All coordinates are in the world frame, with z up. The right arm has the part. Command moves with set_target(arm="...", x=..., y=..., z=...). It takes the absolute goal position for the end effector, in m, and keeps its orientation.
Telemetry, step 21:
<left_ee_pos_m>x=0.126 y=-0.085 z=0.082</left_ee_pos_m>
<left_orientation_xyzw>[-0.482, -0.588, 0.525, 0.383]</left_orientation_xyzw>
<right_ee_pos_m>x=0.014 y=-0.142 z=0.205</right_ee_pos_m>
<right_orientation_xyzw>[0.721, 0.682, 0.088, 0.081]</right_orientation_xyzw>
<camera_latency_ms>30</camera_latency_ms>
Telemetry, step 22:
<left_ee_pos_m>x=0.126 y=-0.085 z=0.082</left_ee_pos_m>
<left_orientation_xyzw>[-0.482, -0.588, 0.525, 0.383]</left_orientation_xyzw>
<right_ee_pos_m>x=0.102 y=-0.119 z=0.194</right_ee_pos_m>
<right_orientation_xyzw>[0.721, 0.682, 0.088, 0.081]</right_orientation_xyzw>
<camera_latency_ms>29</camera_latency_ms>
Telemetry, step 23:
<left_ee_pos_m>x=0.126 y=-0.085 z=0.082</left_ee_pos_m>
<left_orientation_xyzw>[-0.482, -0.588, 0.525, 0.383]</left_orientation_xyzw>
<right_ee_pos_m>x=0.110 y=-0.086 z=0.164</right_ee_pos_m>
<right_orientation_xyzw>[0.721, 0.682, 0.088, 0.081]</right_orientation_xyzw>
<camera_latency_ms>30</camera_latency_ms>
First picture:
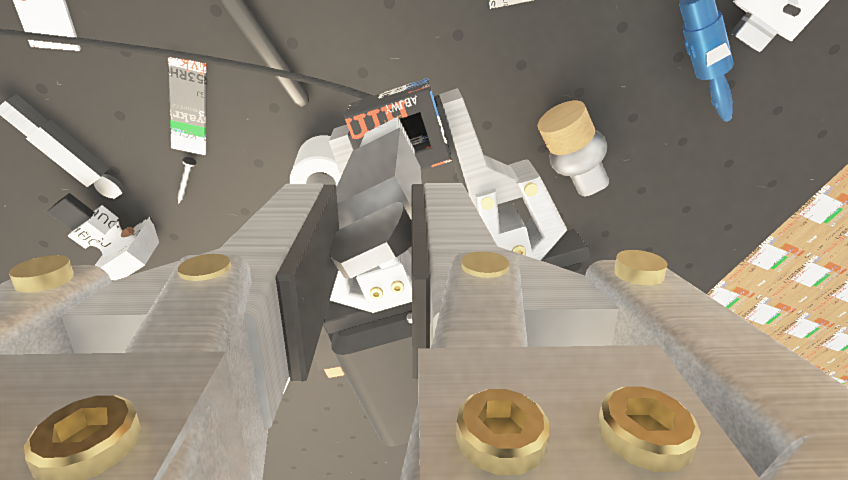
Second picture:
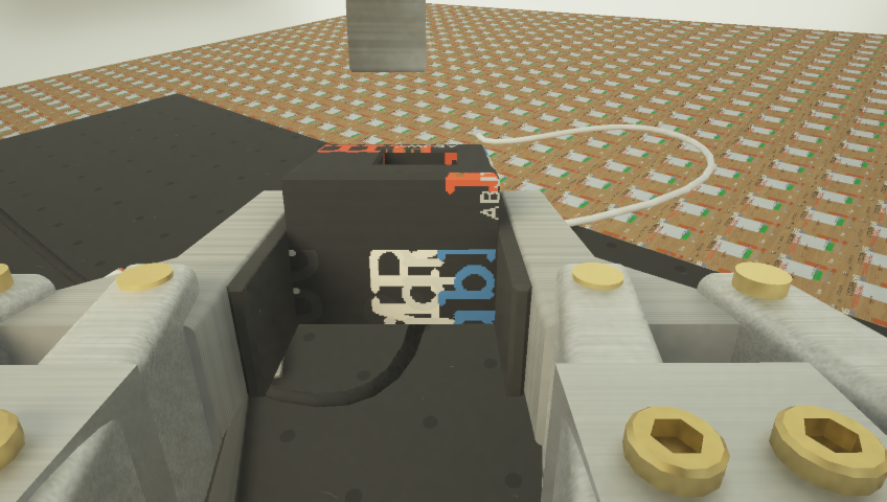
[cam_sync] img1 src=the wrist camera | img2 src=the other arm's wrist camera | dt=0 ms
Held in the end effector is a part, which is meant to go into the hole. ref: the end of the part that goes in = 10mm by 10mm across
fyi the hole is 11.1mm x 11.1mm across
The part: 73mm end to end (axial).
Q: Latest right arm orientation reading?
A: [0.721, 0.682, 0.088, 0.081]

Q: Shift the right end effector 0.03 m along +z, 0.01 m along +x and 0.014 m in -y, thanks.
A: set_target(arm="right", x=0.120, y=-0.100, z=0.194)
